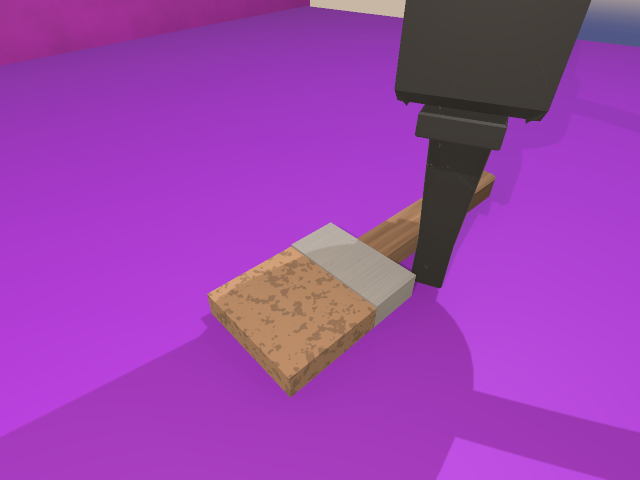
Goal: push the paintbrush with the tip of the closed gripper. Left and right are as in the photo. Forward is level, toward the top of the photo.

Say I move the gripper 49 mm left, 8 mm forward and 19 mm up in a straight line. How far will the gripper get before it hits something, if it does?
About 4 mm
